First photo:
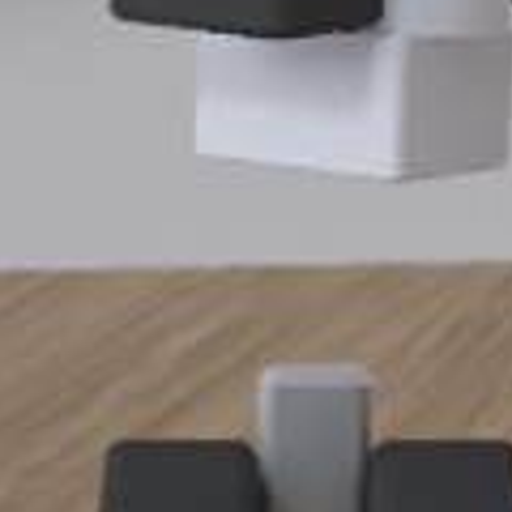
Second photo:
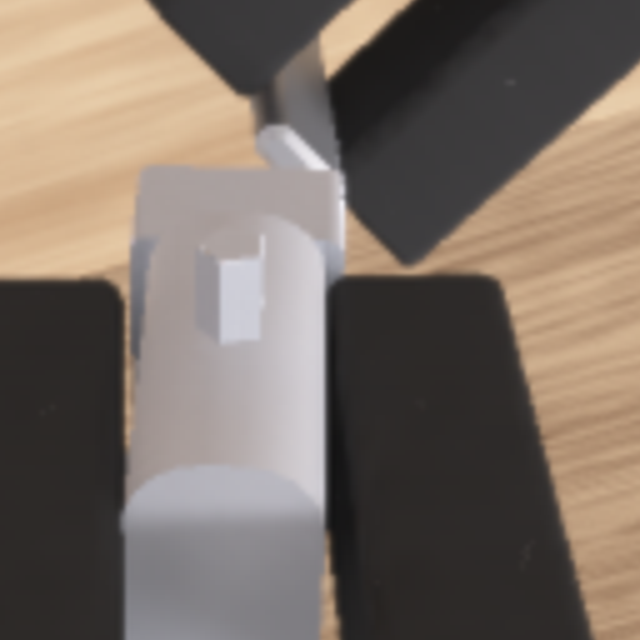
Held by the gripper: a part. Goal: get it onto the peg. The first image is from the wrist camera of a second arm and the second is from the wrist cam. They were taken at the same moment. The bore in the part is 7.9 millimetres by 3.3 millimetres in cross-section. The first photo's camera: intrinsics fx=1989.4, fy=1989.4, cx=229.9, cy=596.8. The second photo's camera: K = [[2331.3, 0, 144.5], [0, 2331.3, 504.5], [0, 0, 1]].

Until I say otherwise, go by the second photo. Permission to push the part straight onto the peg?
Not yet. Tilt the part's rear end 4 degrees right, pivoting on its leading end. Turn it 42 degrees counterclockwise, as seen from its rear end. Move the part 5 mm right and 1 mm towards the camera. Then guide it straight on.
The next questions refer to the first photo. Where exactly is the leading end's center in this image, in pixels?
(351, 162)
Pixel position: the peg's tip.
(315, 368)
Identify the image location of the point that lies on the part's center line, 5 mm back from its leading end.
(354, 81)
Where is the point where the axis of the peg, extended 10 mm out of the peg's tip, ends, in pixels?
(318, 214)
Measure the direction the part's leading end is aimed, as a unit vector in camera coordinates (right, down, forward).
[-0.02, 0.94, 0.33]
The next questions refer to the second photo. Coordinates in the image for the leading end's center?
(238, 284)
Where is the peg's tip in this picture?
(300, 172)
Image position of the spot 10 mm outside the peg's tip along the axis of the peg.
(310, 248)
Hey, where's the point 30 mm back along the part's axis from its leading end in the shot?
(222, 603)
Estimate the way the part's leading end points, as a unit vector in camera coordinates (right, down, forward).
[0.06, -0.61, 0.79]
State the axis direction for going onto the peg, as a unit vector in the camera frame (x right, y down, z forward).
[-0.01, -0.59, 0.81]
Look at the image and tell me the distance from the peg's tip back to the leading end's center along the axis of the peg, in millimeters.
12 mm
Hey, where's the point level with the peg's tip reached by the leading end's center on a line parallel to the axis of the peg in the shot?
(231, 188)
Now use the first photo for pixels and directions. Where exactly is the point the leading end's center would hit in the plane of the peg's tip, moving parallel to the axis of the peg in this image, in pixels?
(346, 350)
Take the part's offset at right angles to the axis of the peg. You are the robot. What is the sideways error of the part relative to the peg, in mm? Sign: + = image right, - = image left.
+2 mm
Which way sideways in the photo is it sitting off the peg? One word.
right
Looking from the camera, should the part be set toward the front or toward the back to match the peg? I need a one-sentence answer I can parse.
It should be set toward the front.
